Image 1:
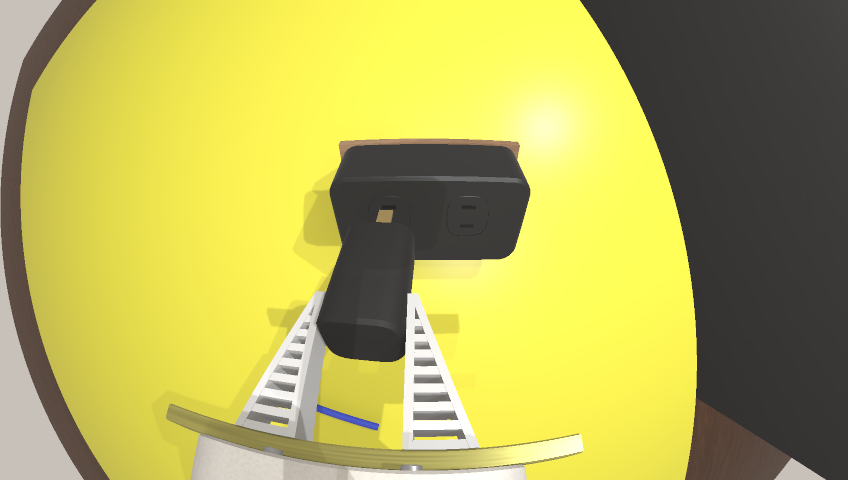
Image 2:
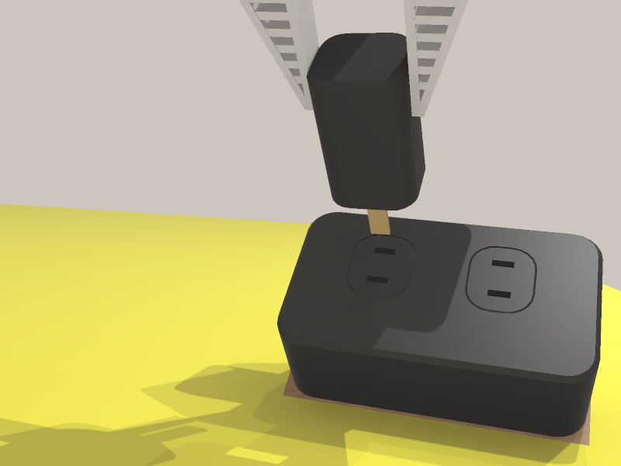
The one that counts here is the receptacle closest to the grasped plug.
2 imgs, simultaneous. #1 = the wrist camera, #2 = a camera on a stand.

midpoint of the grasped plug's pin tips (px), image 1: (387, 221)
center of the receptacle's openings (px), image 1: (389, 217)
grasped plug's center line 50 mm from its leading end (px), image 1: (368, 309)
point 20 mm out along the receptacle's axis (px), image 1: (386, 244)
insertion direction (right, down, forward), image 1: [0.00, -0.71, 0.71]
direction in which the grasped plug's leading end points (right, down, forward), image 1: [0.05, -0.66, 0.75]
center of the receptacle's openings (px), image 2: (381, 265)
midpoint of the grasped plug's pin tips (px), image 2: (384, 220)
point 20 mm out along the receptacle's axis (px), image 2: (376, 226)
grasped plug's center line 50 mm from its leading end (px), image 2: (366, 97)
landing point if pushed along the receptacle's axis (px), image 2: (387, 246)
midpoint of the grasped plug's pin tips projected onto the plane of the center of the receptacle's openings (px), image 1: (389, 203)

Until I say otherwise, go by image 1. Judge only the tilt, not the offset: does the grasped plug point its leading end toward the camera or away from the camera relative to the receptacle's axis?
away

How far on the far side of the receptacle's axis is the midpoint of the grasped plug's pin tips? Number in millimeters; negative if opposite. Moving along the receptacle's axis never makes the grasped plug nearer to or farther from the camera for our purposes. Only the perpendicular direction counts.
-8.7
